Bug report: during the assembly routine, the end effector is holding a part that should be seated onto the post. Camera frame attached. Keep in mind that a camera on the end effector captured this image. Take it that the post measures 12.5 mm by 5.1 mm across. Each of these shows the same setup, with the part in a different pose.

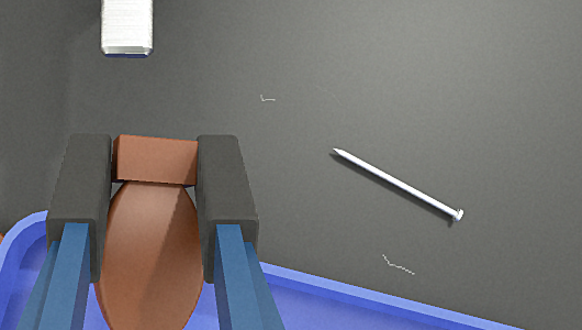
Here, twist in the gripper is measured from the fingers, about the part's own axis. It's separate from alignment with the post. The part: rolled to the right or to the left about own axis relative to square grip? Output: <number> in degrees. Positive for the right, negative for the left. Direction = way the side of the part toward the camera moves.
+11
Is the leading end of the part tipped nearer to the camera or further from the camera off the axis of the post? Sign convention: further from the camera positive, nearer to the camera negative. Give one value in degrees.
-8

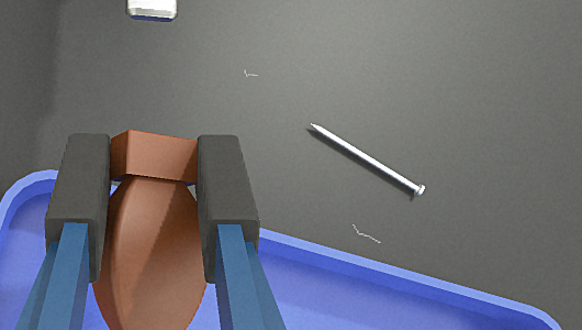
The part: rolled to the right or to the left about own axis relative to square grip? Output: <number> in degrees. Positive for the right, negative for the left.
+27
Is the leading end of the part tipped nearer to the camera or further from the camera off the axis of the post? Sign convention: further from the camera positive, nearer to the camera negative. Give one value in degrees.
-1

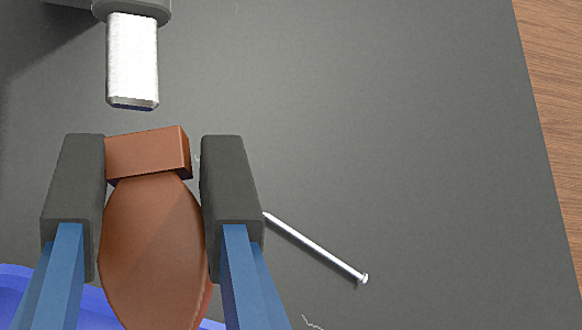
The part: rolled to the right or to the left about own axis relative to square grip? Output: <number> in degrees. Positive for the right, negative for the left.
-14
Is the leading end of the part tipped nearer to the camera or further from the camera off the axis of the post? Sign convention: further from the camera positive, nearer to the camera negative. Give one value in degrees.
-1

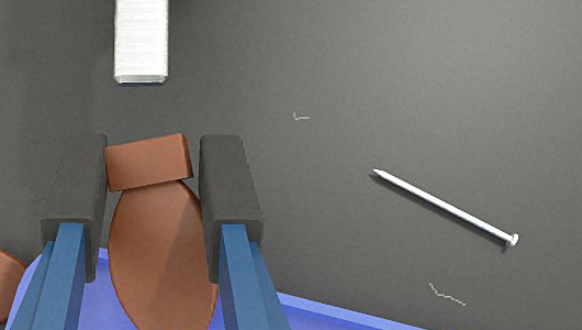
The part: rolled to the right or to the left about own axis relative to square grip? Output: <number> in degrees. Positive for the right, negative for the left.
-9
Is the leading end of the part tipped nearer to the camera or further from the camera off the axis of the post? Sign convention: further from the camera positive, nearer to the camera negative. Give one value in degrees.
-11

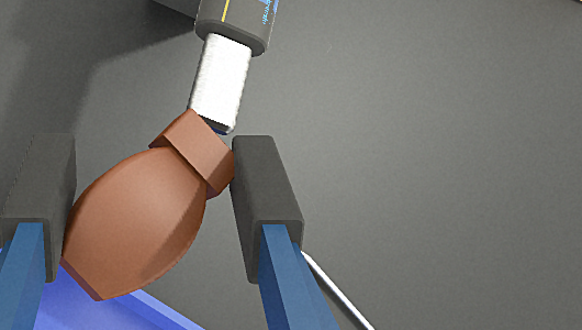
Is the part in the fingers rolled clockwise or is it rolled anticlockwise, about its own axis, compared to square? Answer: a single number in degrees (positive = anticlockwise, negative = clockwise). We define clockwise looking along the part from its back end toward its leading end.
-26
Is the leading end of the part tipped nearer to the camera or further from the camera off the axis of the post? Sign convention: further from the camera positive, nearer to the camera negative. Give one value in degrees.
+11

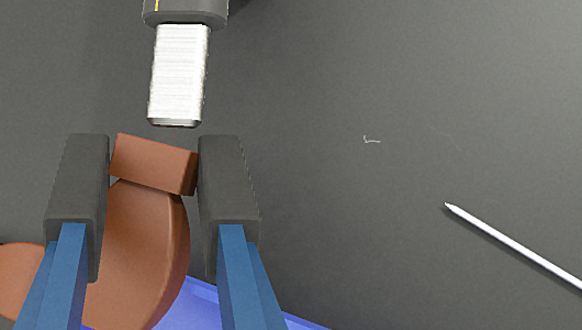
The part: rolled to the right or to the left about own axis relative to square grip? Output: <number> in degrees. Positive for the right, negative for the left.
-22
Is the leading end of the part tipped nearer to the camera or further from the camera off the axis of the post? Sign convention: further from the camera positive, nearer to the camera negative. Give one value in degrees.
-9

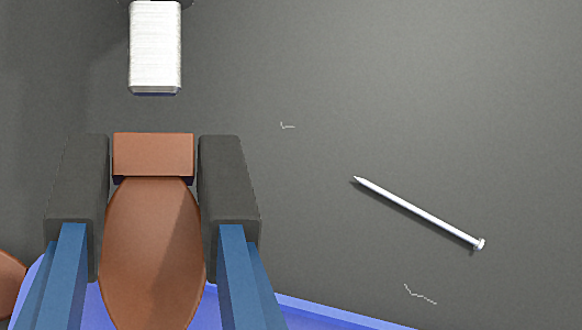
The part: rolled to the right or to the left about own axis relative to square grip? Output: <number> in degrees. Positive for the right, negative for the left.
0
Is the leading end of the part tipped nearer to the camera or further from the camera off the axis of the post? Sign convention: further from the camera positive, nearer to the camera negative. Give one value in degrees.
0

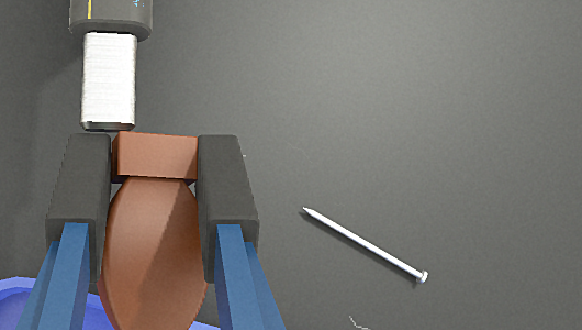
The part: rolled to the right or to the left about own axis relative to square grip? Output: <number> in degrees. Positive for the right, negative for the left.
+13
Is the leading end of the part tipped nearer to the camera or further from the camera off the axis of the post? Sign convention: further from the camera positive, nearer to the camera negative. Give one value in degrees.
-2
